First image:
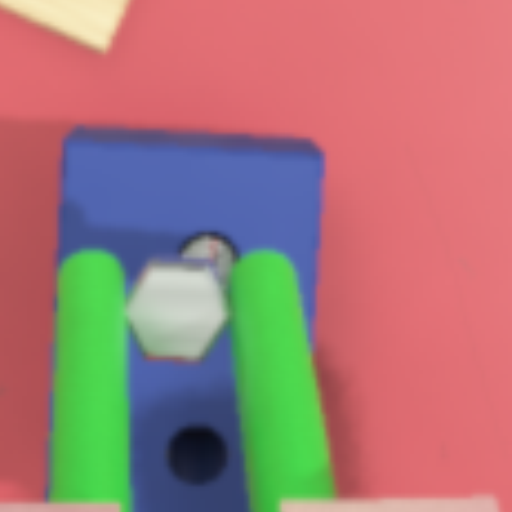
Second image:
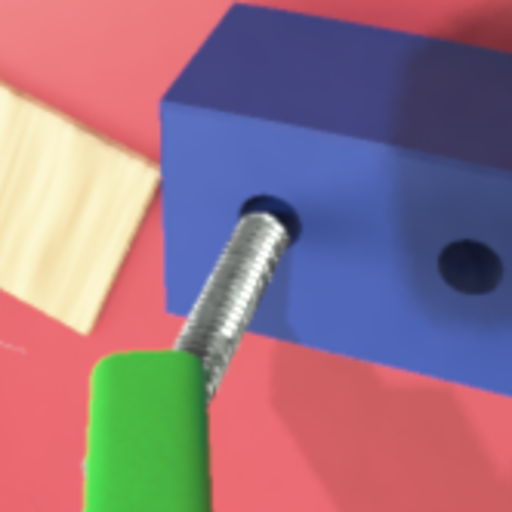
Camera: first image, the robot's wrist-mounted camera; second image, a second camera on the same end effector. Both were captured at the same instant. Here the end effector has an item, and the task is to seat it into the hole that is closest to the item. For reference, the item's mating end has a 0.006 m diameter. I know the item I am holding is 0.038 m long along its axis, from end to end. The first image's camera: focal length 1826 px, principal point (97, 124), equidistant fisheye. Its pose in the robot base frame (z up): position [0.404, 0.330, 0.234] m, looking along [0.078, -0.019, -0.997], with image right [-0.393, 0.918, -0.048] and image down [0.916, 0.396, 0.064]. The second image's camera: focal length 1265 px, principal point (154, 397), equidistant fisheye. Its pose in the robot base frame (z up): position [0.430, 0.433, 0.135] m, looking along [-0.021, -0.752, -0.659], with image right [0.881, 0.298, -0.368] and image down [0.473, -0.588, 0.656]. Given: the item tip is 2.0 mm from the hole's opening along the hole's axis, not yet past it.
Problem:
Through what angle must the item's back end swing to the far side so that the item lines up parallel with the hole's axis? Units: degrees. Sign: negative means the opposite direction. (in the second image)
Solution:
-5
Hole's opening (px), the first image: (208, 262)
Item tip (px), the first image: (208, 263)
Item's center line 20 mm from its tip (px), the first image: (192, 287)
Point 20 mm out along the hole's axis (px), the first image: (210, 289)
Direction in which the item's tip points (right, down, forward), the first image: [0.14, -0.05, 0.99]
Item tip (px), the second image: (263, 232)
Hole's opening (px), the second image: (270, 222)
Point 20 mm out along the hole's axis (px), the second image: (209, 335)
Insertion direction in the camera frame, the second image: [0.37, -0.66, 0.66]
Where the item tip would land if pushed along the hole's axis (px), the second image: (269, 222)
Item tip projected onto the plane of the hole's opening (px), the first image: (208, 261)
